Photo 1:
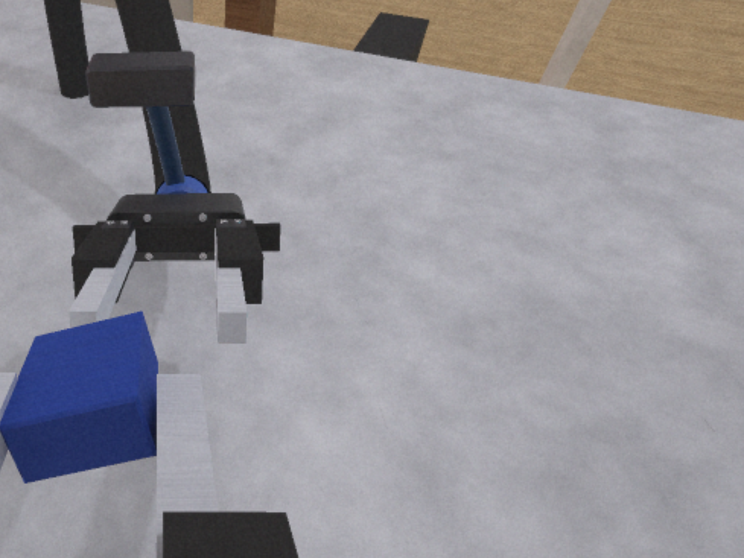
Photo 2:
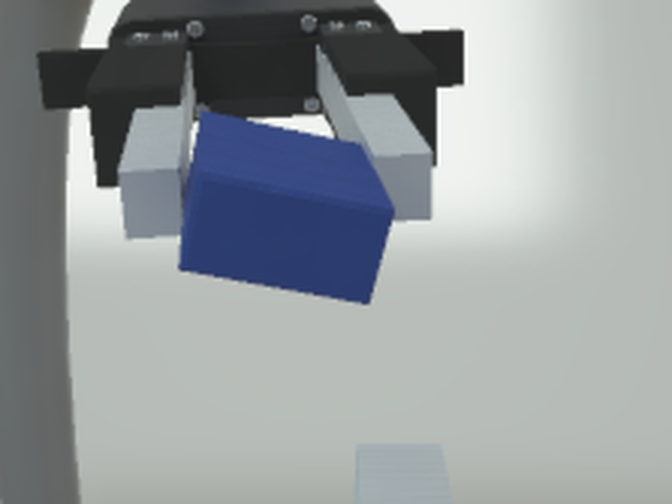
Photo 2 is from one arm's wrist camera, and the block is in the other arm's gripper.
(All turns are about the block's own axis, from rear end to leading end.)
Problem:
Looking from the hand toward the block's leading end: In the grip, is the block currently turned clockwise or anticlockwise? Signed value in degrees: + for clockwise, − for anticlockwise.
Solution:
-15

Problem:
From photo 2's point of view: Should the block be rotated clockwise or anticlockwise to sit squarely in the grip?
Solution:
Anticlockwise

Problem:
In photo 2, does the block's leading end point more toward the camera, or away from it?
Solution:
Toward

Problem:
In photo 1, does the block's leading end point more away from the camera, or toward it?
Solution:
Away
